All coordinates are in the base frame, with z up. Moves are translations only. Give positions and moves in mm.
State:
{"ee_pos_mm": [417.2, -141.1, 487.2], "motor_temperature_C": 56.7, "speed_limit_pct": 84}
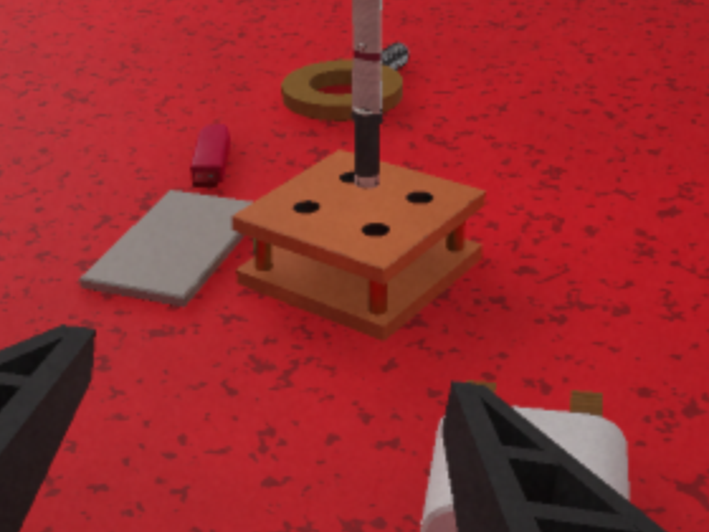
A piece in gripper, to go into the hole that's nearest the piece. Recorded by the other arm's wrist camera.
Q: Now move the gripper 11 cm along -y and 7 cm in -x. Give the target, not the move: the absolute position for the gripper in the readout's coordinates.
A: [347.2, -251.1, 487.2]
